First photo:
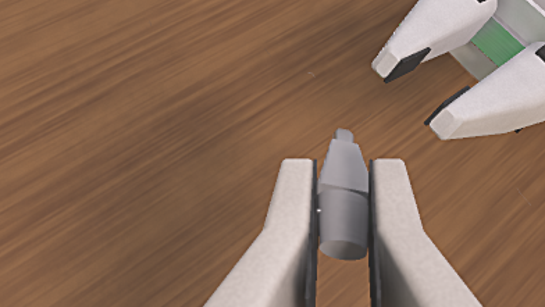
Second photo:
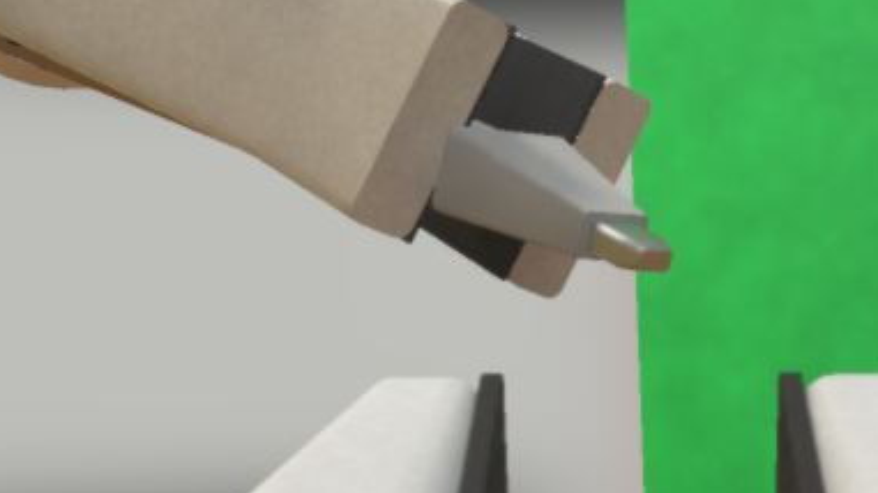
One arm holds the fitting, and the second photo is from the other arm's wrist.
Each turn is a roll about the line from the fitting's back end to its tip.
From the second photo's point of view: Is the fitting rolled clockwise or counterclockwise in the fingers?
counterclockwise

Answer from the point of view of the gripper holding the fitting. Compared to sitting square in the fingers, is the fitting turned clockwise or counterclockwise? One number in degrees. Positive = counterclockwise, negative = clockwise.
-15

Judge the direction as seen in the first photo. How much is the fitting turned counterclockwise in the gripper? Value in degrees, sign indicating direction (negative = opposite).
-15

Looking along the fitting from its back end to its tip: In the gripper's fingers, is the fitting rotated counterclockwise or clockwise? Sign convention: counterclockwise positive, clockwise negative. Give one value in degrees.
-15
